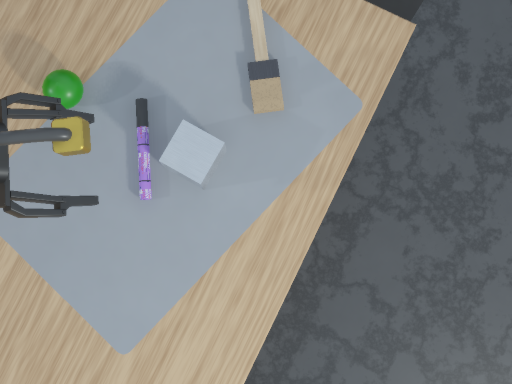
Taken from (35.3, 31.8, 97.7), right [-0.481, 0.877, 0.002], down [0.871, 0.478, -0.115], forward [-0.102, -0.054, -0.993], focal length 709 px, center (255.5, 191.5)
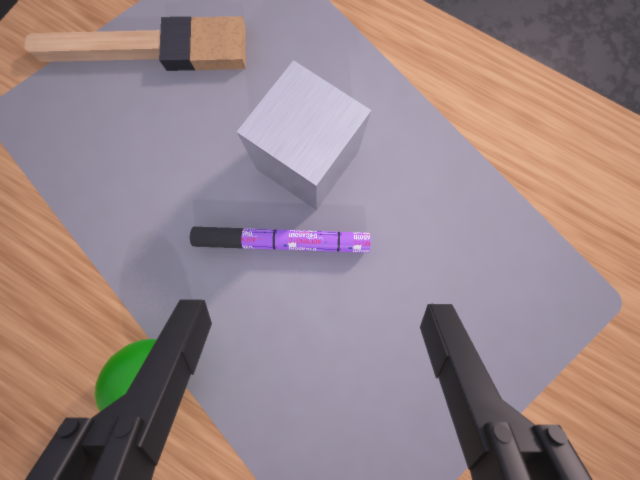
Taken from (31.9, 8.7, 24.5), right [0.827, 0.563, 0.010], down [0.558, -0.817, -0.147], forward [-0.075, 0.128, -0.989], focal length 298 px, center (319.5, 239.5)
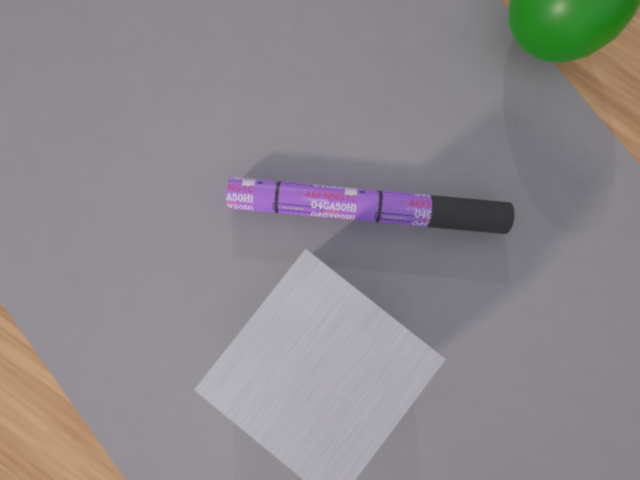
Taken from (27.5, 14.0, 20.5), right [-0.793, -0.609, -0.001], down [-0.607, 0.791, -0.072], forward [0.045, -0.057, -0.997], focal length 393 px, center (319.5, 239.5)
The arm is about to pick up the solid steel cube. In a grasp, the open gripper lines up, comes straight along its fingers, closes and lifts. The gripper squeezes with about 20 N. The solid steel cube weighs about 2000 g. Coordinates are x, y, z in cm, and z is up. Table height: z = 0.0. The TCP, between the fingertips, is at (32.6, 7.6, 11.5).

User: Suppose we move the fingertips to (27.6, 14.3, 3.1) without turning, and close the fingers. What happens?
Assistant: It slips out as the fingers close.

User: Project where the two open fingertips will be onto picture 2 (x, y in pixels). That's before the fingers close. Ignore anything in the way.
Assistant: (250, 187) and (372, 189)

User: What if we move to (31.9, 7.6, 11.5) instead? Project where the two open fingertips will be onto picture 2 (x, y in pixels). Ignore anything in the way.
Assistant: (195, 302) and (409, 306)

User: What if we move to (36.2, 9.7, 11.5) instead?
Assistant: (306, 321) and (521, 325)
